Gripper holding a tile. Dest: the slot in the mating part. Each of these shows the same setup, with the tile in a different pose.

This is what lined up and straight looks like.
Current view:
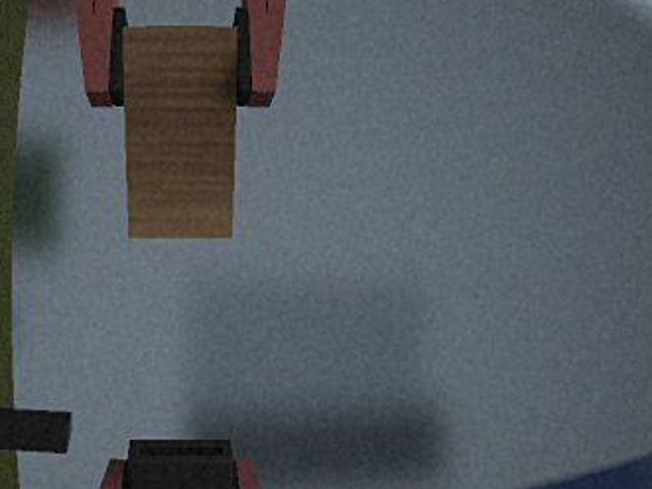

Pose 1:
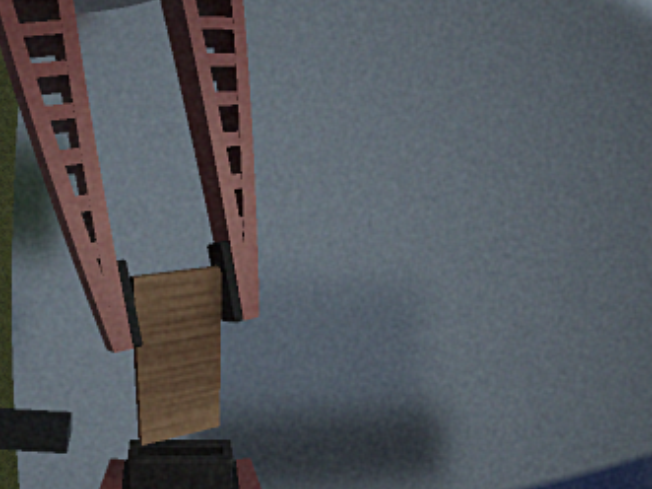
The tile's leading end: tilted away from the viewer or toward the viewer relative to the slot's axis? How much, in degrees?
10 deg toward
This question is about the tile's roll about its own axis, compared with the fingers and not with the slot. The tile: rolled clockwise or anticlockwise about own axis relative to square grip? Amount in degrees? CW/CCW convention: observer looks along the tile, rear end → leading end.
1 deg anticlockwise
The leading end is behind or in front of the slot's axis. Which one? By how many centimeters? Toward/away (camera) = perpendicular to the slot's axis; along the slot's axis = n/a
0.20 cm in front
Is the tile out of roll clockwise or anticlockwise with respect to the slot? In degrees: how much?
24 deg anticlockwise
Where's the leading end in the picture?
[179, 434]

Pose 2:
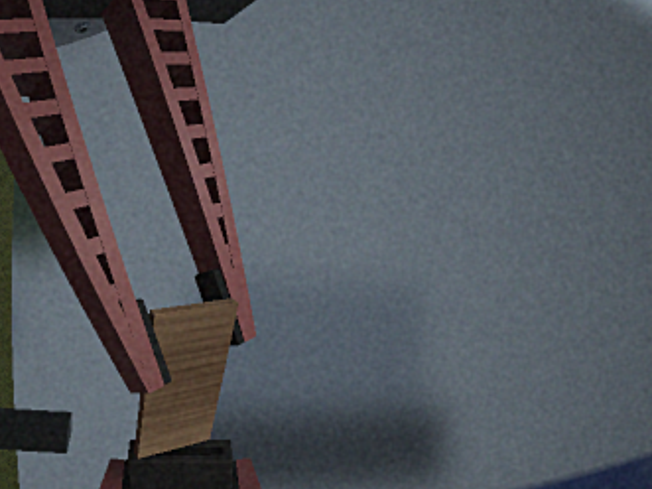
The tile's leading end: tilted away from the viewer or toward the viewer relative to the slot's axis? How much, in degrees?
0 deg
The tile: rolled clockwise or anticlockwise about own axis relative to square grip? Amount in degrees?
15 deg clockwise
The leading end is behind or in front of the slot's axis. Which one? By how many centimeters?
0.00 cm
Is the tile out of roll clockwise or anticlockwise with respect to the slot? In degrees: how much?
28 deg anticlockwise
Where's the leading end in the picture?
[172, 446]

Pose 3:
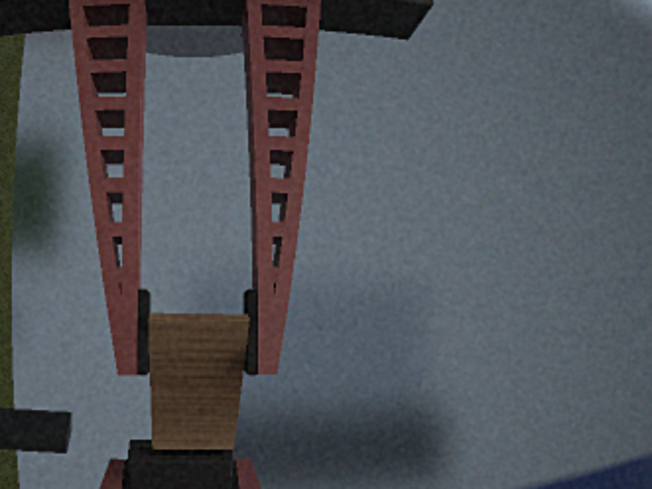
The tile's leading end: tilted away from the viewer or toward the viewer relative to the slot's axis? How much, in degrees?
7 deg away
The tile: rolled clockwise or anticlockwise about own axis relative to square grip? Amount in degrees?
0 deg
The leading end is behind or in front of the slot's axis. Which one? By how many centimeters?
0.00 cm
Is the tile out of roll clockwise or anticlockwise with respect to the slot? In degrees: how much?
1 deg clockwise
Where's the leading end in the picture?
[193, 446]

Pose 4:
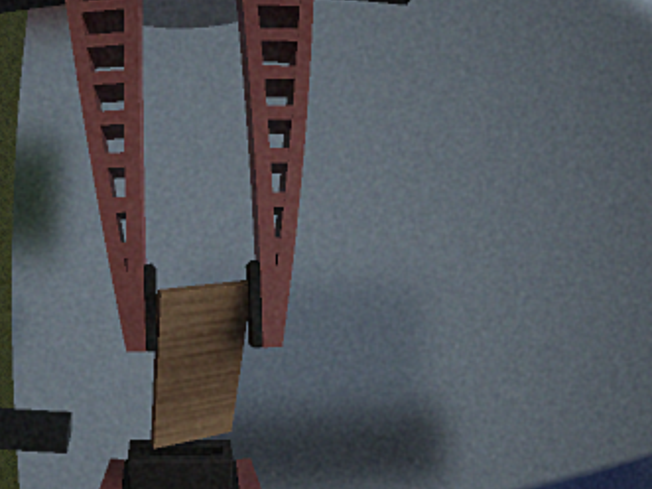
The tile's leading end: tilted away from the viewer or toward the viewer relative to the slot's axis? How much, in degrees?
1 deg toward
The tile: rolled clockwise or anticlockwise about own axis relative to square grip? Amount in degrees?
22 deg anticlockwise
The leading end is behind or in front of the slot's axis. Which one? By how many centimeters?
0.19 cm in front
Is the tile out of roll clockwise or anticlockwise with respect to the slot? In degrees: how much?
22 deg anticlockwise
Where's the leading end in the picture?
[191, 437]

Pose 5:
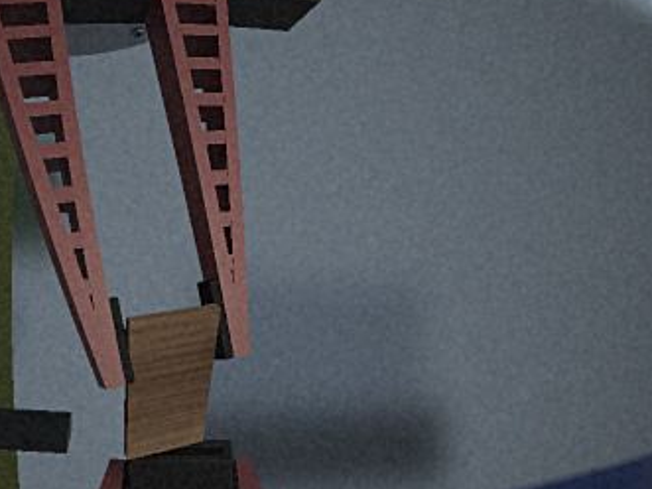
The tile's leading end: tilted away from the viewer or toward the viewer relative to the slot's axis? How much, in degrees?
3 deg away
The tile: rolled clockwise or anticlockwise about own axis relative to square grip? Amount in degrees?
1 deg clockwise
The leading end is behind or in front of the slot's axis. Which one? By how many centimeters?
0.02 cm behind
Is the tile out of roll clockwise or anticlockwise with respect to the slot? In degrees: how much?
23 deg anticlockwise
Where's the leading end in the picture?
[164, 448]

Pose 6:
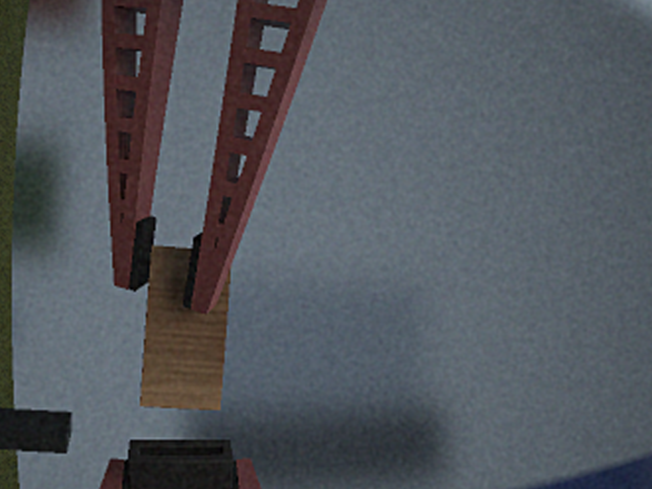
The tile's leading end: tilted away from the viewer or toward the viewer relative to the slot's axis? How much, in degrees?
28 deg toward
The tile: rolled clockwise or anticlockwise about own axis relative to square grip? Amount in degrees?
24 deg anticlockwise
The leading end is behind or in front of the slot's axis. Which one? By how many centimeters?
0.69 cm behind
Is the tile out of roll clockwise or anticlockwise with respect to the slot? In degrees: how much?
5 deg anticlockwise
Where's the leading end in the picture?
[179, 407]

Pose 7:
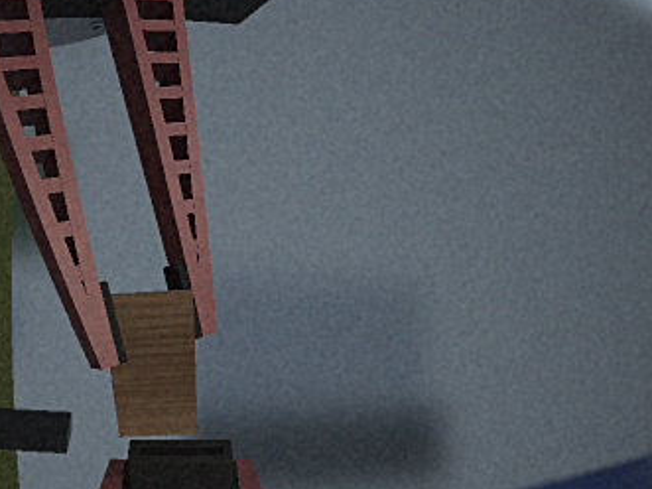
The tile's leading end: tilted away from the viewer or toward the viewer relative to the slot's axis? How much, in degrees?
1 deg toward
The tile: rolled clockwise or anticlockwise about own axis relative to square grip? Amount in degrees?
31 deg clockwise
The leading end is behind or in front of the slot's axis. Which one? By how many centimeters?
0.62 cm behind
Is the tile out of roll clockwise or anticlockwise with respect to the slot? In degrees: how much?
2 deg anticlockwise
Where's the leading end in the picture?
[158, 433]
